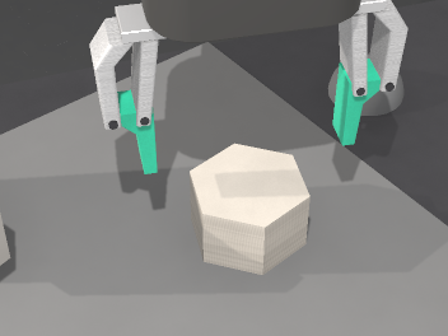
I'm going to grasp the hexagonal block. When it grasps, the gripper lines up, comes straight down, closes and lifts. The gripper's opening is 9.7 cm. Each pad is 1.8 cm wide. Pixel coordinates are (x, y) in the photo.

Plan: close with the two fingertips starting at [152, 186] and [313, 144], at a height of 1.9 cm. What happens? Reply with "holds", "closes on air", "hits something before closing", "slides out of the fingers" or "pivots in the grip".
slides out of the fingers
